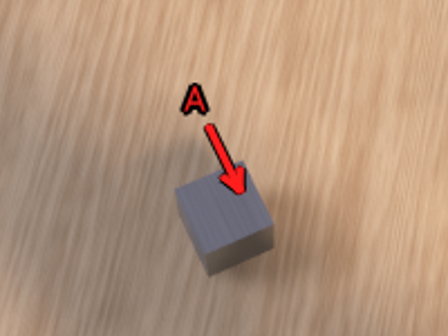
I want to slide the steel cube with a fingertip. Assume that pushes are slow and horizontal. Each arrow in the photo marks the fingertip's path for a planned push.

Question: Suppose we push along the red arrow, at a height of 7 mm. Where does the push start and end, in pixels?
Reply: From (209, 127) to (239, 189)

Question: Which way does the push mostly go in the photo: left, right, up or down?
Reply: down

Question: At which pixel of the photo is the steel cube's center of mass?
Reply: (225, 219)

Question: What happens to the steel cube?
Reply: It slides, and turns clockwise by about 30° (seen from above).
